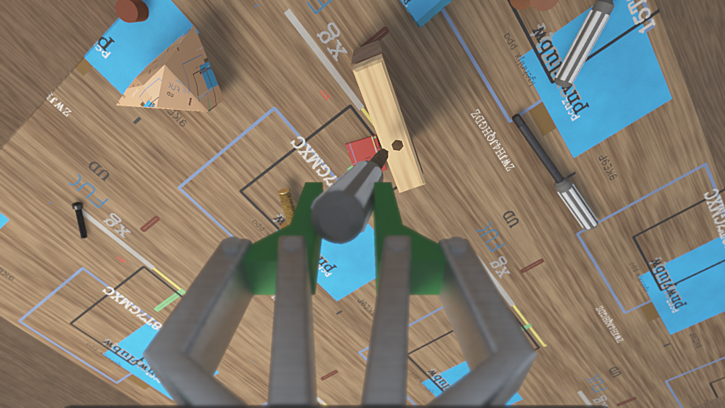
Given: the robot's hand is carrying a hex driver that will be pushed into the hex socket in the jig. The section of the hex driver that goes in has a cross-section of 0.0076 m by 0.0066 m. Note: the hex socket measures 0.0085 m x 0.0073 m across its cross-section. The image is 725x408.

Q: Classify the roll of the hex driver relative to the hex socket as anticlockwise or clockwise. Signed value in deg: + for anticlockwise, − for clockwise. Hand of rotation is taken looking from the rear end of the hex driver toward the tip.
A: -21

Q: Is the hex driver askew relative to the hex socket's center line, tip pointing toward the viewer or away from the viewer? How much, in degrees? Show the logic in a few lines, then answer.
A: Tip at (383, 154)
50 mm back along its center line: (375, 165)
If it were straight, that would be at (387, 187)
The difference has a component of 23.1 px toward the viewer
At about 1.77 px/mm, that's 23.1 / 1.77 = 13.1 mm
Its rear end leans asin(13.1 / 50) = 15° that way, so its tip points away from the viewer
=> away, 15 degrees

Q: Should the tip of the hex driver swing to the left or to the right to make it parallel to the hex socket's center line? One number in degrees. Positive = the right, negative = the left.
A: -5

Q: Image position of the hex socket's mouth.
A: (397, 145)

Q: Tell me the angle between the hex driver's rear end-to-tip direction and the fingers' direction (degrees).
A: 26 degrees

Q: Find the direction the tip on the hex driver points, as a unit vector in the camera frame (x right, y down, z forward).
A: [0.13, -0.24, 0.96]

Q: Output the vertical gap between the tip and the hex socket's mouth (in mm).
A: 15.6 mm

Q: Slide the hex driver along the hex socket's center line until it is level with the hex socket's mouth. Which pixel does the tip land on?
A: (382, 145)
